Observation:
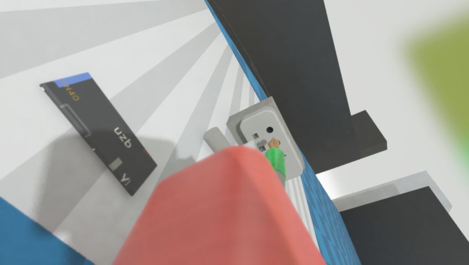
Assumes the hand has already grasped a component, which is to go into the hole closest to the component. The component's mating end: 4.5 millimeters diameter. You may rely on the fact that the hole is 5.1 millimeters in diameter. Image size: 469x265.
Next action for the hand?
Shift the component 3.2 mm to the left and 1.7 mm toward the viewer. Then guide it straight in.
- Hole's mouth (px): (269, 129)
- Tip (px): (274, 139)
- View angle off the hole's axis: 23 degrees
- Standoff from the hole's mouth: 14.3 mm
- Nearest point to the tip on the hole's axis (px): (269, 137)
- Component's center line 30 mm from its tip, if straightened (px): (275, 161)
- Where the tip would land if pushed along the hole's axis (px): (274, 131)
